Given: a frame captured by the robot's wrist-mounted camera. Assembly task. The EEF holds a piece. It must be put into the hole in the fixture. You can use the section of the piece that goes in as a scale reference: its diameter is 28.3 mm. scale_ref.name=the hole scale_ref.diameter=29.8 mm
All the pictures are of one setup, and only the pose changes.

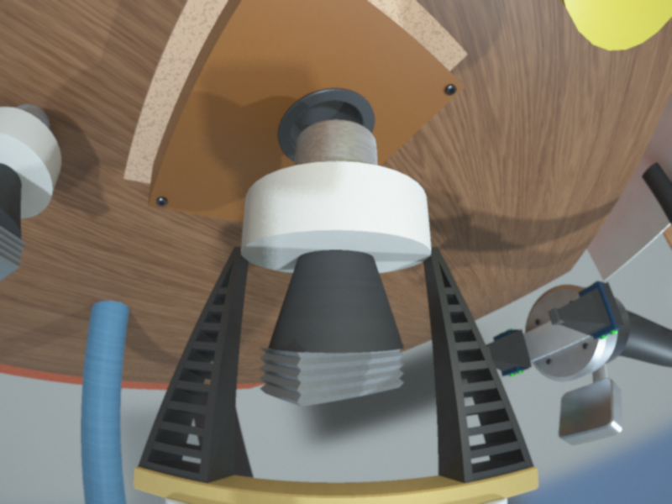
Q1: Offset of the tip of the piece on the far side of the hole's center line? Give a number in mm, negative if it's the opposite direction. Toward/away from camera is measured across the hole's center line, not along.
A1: -6.1
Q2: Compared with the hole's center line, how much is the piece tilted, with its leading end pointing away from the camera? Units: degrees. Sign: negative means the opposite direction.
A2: -10
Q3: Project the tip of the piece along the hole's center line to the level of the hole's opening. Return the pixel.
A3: (326, 120)
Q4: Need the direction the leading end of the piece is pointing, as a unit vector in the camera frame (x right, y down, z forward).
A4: [0.00, -0.97, 0.24]
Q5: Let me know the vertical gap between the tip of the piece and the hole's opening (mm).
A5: 13.7 mm

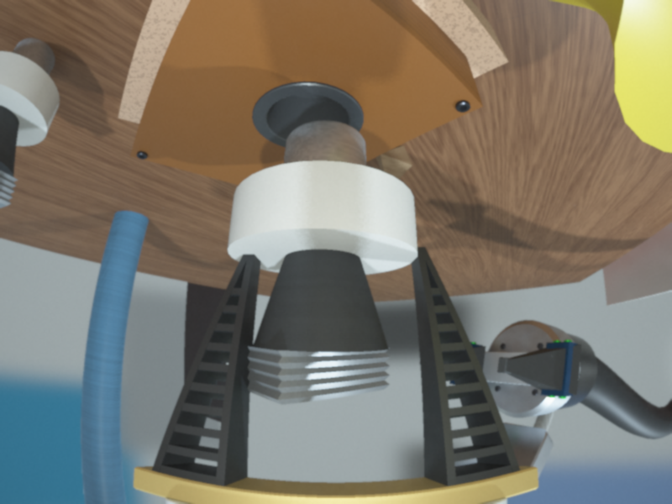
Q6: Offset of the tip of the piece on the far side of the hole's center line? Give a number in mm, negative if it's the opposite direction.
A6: +3.4
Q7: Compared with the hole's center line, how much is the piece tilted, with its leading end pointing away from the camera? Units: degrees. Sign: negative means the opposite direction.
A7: +1
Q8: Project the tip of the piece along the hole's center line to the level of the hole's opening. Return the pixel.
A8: (326, 128)
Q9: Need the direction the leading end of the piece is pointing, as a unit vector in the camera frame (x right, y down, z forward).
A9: [0.01, -0.97, 0.26]
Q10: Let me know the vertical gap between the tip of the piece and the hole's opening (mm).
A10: 6.9 mm

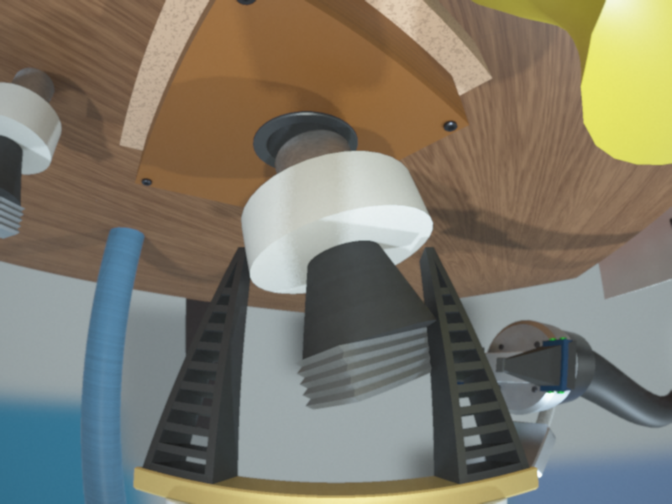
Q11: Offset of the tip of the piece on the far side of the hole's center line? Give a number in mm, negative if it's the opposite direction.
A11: -1.1
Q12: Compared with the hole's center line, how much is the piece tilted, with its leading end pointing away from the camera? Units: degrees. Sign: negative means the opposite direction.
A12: +8
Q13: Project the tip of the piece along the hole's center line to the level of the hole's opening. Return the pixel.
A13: (311, 145)
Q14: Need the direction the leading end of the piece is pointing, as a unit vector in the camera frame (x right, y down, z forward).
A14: [-0.27, -0.89, 0.38]
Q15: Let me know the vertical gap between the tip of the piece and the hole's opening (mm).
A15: 4.7 mm

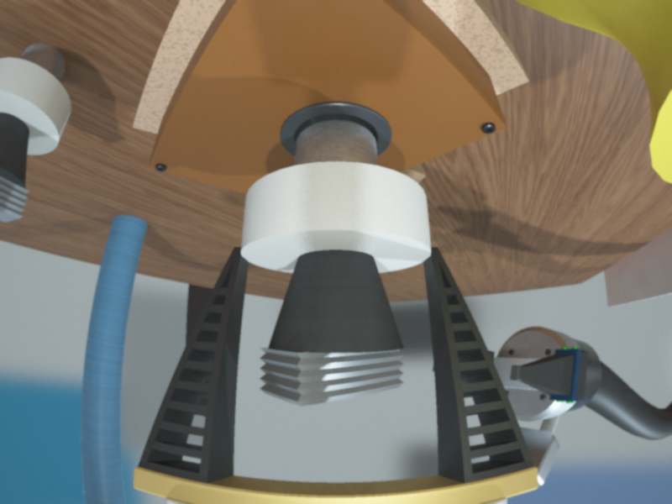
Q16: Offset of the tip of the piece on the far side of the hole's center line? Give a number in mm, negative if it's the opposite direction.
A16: 0.0
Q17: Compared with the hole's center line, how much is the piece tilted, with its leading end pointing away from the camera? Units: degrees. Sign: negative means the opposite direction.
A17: 0
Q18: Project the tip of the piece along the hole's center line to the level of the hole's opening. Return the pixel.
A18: (335, 140)
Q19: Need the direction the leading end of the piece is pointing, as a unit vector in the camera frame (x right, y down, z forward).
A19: [0.00, -0.97, 0.24]
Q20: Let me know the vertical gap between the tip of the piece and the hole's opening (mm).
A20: 1.1 mm

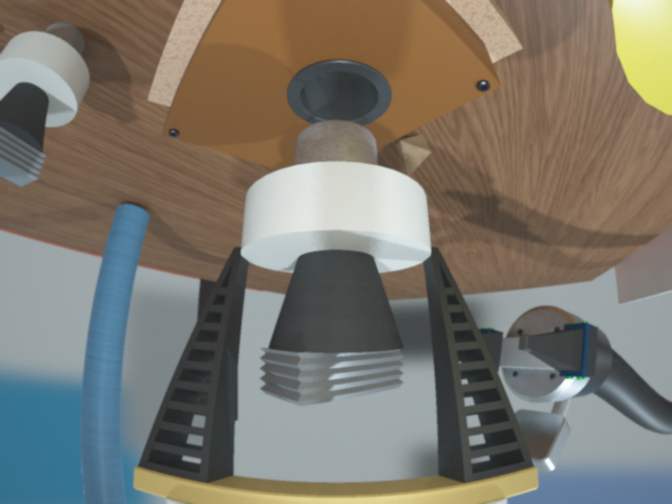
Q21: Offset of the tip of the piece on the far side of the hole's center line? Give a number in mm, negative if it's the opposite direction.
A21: +2.0
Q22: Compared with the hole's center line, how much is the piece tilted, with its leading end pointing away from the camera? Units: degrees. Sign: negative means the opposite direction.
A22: 0
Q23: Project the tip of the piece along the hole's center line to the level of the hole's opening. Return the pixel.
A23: (336, 102)
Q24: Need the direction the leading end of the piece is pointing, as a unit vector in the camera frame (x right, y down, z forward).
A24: [0.00, -0.97, 0.24]
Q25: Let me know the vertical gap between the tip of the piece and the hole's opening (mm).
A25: 19.1 mm

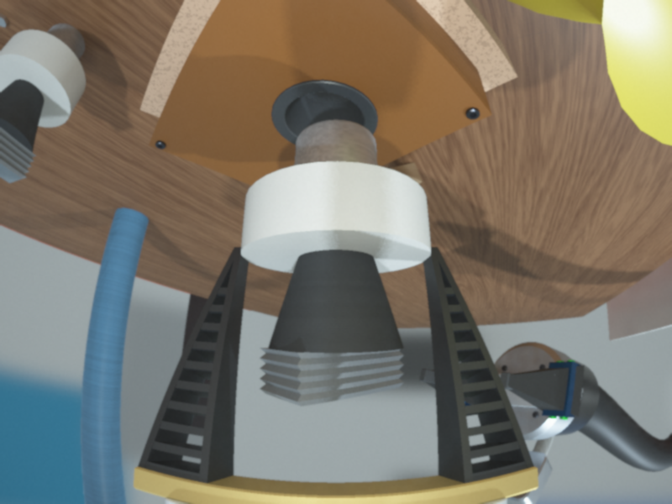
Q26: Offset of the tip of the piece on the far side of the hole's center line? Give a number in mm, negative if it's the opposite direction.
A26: -0.4
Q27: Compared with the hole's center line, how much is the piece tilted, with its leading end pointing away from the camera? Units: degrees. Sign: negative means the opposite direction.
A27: -4
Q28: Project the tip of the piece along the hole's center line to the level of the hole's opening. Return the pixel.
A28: (337, 122)
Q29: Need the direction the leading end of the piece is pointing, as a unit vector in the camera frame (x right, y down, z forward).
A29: [0.00, -0.97, 0.24]
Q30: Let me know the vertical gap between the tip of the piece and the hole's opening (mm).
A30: 10.0 mm

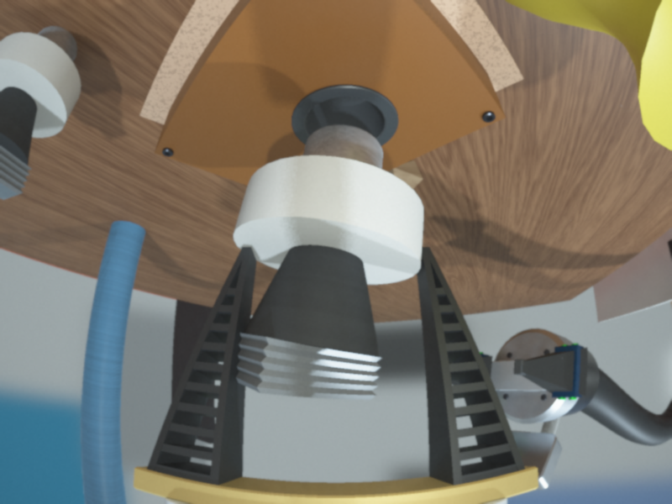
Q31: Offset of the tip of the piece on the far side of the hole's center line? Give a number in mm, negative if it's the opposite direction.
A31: +2.8
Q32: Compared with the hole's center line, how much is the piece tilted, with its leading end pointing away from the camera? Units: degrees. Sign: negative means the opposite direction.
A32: +1
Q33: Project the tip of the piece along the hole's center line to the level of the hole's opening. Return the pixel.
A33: (344, 130)
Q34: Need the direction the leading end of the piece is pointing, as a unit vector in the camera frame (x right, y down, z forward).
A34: [0.15, -0.93, 0.33]
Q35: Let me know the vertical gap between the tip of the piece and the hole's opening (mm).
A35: 9.1 mm

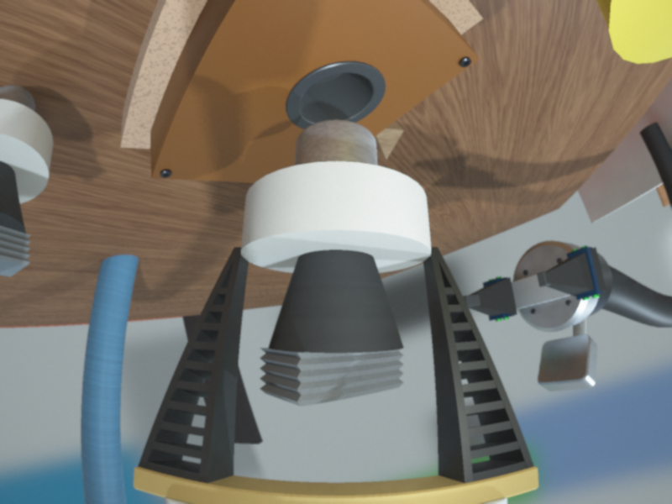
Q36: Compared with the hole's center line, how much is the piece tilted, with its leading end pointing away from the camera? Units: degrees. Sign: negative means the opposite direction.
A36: +5
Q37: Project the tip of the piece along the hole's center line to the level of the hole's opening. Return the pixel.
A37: (322, 104)
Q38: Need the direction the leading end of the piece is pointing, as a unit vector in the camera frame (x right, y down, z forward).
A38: [0.00, -0.97, 0.24]
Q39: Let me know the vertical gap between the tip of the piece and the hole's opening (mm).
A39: 18.5 mm
